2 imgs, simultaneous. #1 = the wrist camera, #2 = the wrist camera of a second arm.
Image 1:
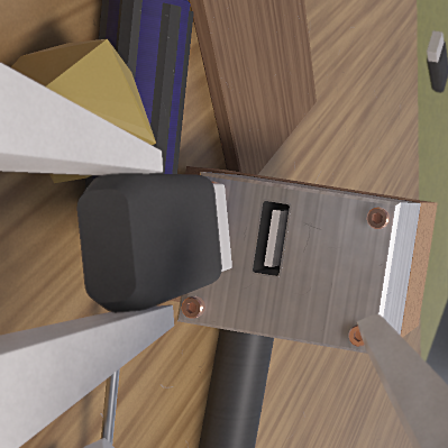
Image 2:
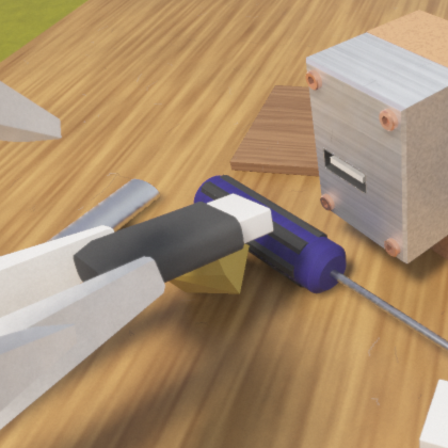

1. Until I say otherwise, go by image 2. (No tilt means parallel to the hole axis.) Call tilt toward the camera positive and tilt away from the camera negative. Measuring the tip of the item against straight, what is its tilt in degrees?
-7°

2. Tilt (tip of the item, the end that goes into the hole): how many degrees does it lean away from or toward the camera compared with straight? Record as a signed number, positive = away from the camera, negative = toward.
7°

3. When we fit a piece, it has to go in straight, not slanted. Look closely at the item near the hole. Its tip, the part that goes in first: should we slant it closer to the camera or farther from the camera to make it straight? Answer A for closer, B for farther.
A

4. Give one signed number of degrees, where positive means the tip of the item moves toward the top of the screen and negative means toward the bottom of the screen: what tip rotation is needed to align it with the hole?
7

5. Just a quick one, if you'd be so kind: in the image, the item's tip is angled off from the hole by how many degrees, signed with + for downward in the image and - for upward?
+7°

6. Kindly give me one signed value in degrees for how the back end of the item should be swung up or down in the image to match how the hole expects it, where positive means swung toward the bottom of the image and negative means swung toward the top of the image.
+7°

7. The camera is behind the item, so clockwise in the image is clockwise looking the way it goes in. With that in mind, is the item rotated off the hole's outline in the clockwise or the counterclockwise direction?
It's rotated off in the counterclockwise direction.

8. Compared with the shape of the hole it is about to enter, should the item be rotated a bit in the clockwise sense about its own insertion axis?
Yes

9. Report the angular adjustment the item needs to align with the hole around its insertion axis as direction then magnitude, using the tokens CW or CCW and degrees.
CW 14

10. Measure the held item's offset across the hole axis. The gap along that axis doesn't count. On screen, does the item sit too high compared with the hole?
Yes

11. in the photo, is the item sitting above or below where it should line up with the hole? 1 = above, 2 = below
1

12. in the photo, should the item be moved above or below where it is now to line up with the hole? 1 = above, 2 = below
2

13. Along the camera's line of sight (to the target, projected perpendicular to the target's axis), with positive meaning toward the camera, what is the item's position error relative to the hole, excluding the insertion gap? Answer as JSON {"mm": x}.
{"mm": -3.3}

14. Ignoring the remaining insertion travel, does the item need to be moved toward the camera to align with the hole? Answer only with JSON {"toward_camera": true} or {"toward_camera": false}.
{"toward_camera": true}
